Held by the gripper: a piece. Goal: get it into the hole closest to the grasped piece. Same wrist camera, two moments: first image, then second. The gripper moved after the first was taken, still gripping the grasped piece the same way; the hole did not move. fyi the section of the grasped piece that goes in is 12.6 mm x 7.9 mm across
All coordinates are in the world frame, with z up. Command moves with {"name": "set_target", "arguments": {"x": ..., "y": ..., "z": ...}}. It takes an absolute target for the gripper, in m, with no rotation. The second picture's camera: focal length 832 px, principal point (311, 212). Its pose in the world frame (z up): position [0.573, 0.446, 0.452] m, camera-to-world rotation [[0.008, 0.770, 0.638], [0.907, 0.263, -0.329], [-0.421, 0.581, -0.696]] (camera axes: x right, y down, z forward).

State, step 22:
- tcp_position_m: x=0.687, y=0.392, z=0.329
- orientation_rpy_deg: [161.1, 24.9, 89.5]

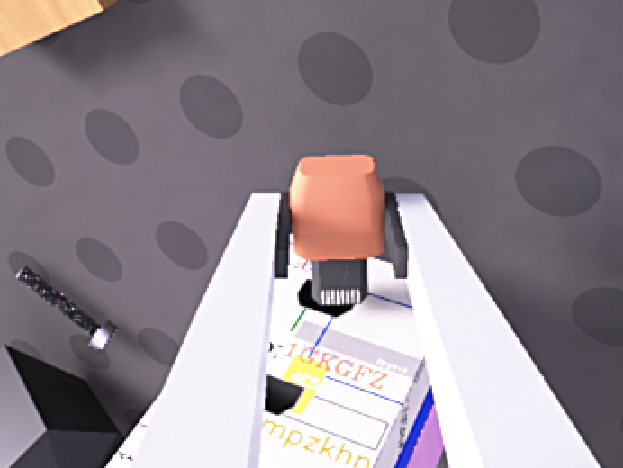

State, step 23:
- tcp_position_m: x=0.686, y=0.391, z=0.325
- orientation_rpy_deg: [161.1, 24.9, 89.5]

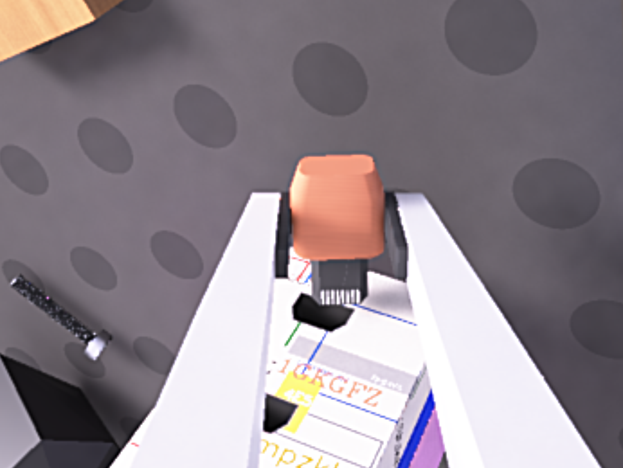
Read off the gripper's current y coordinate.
0.391 m
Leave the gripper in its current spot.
{"name": "set_target", "arguments": {"x": 0.686, "y": 0.391, "z": 0.325}}
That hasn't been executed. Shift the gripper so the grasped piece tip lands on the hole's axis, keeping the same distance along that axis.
{"name": "set_target", "arguments": {"x": 0.686, "y": 0.387, "z": 0.328}}
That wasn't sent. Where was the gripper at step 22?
x=0.687, y=0.392, z=0.329
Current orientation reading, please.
[161.1, 24.9, 89.5]
